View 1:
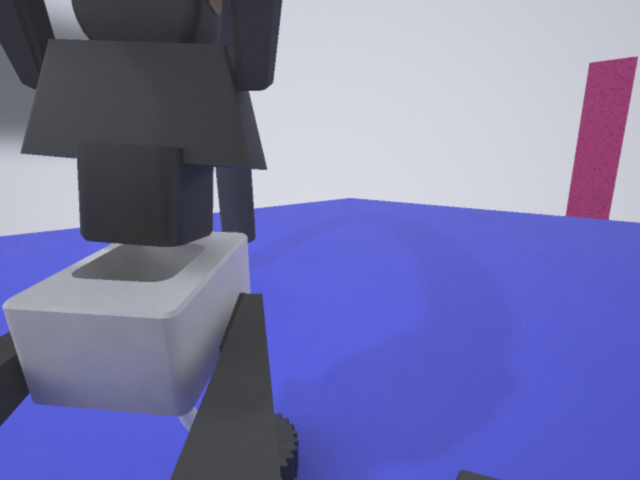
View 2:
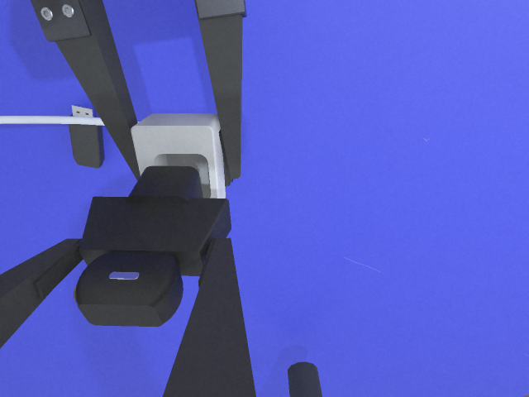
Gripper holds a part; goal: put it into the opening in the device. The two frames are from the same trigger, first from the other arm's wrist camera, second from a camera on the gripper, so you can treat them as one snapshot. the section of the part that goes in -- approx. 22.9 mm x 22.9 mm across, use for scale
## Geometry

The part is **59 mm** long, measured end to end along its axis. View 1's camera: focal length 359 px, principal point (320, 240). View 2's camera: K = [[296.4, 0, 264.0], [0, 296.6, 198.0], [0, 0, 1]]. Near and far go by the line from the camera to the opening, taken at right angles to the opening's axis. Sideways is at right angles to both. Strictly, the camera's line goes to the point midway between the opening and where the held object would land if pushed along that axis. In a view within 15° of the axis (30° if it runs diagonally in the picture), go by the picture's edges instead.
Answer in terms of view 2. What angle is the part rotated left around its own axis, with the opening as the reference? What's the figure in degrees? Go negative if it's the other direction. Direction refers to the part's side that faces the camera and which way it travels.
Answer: 0

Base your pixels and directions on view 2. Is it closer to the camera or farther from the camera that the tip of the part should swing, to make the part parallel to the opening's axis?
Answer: farther

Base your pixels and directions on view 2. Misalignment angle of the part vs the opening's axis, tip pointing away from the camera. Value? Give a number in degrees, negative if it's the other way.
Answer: -10

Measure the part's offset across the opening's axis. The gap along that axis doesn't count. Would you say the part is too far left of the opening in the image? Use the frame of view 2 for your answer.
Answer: Yes

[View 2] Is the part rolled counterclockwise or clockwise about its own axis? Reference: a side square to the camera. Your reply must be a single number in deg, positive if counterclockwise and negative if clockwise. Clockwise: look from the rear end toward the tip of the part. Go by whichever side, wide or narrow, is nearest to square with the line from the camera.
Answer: 28

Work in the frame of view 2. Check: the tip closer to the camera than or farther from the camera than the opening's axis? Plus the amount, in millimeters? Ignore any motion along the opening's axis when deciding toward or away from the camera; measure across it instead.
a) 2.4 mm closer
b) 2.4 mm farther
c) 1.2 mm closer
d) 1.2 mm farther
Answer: b

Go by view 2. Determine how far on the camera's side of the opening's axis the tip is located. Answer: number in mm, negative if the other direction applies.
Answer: -2.4

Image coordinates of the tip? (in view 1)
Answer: (153, 236)

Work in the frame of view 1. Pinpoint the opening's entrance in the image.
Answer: (144, 259)

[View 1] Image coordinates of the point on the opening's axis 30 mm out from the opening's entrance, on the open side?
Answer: (123, 128)

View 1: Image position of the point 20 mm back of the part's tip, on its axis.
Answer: (152, 150)

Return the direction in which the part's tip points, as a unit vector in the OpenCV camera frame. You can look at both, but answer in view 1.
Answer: [-0.06, 0.99, 0.16]

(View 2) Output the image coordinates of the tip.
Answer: (175, 187)

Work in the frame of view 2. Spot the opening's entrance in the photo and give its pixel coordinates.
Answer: (183, 178)

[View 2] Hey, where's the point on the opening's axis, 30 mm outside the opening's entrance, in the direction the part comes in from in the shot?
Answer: (163, 214)

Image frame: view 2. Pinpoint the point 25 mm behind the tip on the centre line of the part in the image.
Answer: (158, 228)

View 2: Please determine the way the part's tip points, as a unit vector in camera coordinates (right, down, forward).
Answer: [0.02, -0.63, 0.78]

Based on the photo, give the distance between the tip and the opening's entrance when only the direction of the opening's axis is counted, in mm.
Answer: 5.3

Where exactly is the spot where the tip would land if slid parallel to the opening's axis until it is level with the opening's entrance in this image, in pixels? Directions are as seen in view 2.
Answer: (178, 181)

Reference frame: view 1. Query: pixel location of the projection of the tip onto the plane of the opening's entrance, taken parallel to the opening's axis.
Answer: (156, 257)
